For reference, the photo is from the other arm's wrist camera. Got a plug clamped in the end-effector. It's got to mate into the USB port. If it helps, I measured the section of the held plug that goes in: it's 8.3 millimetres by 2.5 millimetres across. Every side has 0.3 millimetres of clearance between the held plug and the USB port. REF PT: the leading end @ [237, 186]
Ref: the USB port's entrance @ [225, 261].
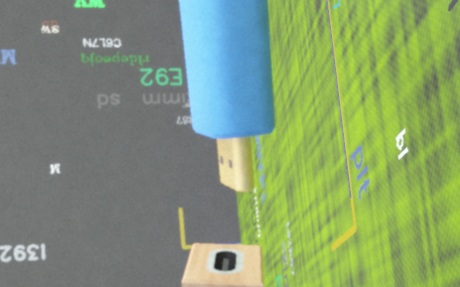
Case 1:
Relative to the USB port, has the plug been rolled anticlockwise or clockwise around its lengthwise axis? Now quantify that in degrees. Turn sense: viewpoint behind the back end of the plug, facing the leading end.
21° anticlockwise
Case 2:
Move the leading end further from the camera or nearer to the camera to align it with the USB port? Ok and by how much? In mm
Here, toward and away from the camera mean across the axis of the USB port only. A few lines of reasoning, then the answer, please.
Leading end at [237, 186], USB port at [225, 261]
Gap along the axis ≈ 10.4 mm
Pushed straight in, it lands at [235, 261]
Its miss has a component of 0.3 px nearer to the camera
Scale that way ≈ 2.34 px/mm
Offset = 0.3 / 2.34 = 0.1 mm
So: 0.1 mm further
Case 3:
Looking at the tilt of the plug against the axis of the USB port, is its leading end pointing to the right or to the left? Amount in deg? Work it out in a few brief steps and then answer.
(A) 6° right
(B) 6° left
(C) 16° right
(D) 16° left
Leading end at [237, 186]
20 mm back along its center line: [223, 20]
If it were straight, that would be at [241, 20]
The difference has a component of 18.1 px to the left
At about 8.36 px/mm, that's 18.1 / 8.36 = 2.2 mm
Its back end leans asin(2.2 / 20) = 6° that way, so its leading end points to the right
So: A
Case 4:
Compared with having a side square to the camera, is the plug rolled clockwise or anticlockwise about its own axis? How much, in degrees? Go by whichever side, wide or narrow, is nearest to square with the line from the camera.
18° anticlockwise
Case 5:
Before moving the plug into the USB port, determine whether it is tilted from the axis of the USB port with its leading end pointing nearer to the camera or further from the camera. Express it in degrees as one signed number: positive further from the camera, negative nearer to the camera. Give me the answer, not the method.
-1
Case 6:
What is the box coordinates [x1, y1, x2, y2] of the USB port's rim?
[213, 251, 236, 271]
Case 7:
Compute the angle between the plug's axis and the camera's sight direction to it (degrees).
79
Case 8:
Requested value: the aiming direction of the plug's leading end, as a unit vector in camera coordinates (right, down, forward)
[0.07, 0.93, 0.36]
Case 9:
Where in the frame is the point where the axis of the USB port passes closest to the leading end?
[227, 185]
